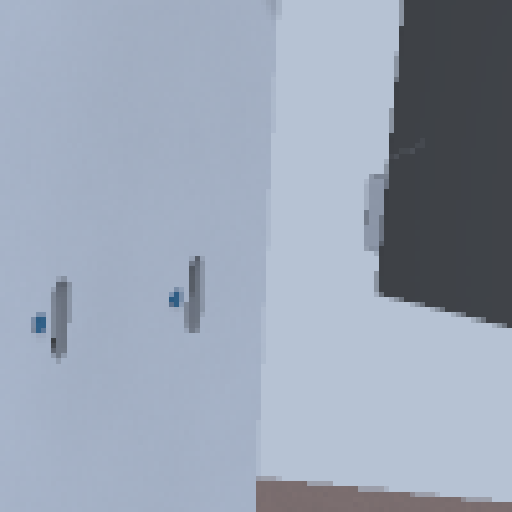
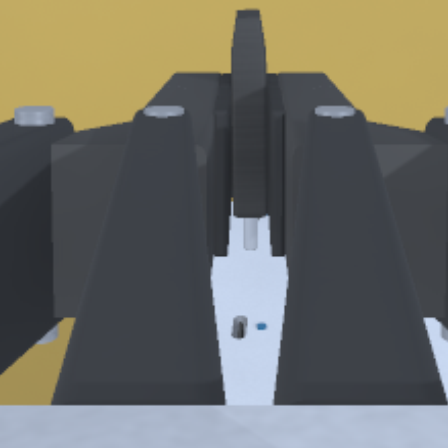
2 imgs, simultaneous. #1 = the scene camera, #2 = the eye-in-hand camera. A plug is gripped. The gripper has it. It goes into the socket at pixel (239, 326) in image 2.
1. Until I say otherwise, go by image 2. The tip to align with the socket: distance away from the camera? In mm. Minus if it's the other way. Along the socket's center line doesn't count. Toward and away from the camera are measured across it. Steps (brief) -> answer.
Image 2: tip at (250, 242), socket at (239, 326)
Image 1: tip at (369, 212), socket at (195, 294)
Let g be the gap along the axis, d the offset away from image 2's camera, and s the offset to the right in image 2
s ≈ 2.1 mm
In image 2 it looks 14.0 mm out along the axis: 0.87 g + 0.49 d = 14.0
In image 1 it looks -10.9 mm across the axis (down is positive): 0.97 d + 0.23 s = -10.9
Solving: g = 22.7 mm, d = -11.7 mm
Final answer: +11.7

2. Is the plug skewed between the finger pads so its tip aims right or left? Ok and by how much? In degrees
right, 1°

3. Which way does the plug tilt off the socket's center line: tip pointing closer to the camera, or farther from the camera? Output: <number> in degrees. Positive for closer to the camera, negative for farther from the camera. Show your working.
Tip at (250, 242)
30 mm back along its center line: (248, 72)
If it were straight, that would be at (249, 74)
The difference has a component of 2.1 px farther from the camera
At about 1.47 px/mm, that's 2.1 / 1.47 = 1.4 mm
Its rear end leans asin(1.4 / 30) = 3° that way, so its tip points closer to the camera
Final answer: +3

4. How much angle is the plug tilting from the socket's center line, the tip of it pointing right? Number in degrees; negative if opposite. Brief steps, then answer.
Tip at (250, 242)
30 mm back along its center line: (248, 72)
If it were straight, that would be at (249, 74)
The difference has a component of 0.8 px left
At about 5.98 px/mm, that's 0.8 / 5.98 = 0.1 mm
Its rear end leans asin(0.1 / 30) = 0° that way
Final answer: 0

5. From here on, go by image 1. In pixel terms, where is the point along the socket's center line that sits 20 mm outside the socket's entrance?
(355, 314)

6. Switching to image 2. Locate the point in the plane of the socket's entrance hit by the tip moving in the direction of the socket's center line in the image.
(251, 360)

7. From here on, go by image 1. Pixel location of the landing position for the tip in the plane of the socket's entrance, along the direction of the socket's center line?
(185, 191)
